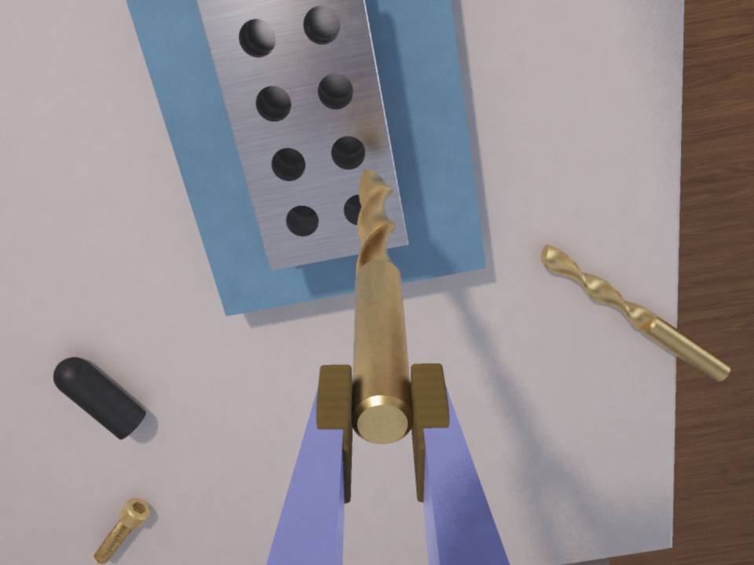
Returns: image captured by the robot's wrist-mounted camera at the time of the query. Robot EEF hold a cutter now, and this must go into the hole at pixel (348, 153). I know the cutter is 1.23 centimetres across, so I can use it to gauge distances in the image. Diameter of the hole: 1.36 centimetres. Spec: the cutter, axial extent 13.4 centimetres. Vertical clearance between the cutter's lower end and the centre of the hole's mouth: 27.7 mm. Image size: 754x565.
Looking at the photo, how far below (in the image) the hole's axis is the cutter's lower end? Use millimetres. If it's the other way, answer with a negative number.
3.7
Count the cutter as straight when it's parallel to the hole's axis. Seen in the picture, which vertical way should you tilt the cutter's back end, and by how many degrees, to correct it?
Up, 4°
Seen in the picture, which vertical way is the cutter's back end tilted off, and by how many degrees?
Down, 4°
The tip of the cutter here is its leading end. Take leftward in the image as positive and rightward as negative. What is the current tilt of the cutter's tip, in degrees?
-2°
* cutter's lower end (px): (375, 182)
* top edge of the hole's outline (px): (347, 136)
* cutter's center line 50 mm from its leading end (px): (377, 241)
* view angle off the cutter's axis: 21 deg
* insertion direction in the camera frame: [-0.04, -0.42, 0.91]
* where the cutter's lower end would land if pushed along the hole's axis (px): (372, 162)
